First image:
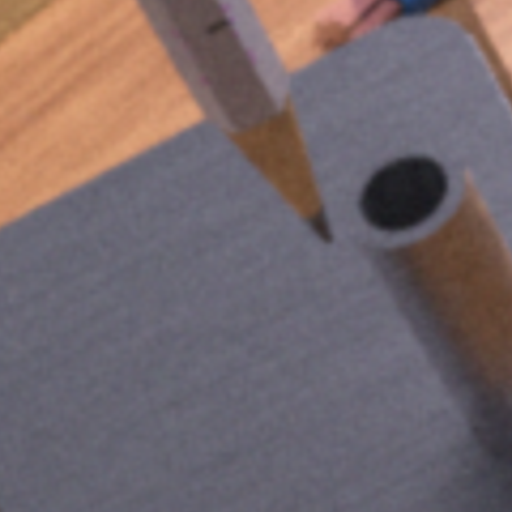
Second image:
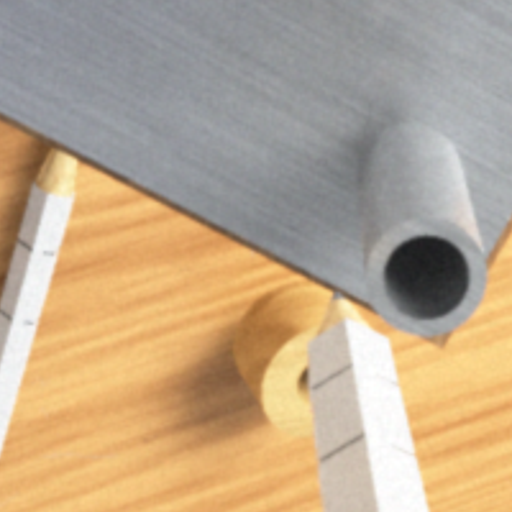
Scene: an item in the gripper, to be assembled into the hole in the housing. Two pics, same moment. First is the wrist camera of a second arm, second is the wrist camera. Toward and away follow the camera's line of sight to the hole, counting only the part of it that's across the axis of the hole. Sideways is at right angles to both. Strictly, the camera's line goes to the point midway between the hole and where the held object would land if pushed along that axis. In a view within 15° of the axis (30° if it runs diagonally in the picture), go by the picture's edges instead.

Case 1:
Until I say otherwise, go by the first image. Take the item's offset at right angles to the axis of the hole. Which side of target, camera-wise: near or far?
Near.
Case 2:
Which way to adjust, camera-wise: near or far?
Far.
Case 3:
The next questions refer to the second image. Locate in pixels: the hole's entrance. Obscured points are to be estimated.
[426, 278]
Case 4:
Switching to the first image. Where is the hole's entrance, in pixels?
[403, 193]
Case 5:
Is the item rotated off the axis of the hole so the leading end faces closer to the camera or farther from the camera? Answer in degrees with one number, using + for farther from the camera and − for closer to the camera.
-2
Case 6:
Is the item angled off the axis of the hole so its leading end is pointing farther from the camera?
No
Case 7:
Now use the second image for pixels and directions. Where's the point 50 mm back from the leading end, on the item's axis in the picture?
[371, 501]
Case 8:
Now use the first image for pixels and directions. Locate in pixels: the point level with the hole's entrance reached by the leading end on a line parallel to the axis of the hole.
[344, 266]
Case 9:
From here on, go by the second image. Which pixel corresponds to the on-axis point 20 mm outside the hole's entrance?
[438, 348]
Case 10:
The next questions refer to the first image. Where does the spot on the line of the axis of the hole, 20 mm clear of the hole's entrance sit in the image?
[325, 58]
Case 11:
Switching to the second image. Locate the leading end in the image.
[336, 296]
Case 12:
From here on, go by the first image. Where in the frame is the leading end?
[328, 240]
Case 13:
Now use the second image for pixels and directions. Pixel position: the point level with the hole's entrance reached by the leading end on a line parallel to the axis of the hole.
[336, 282]
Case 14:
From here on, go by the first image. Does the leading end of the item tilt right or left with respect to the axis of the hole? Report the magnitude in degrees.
Left, 2 degrees
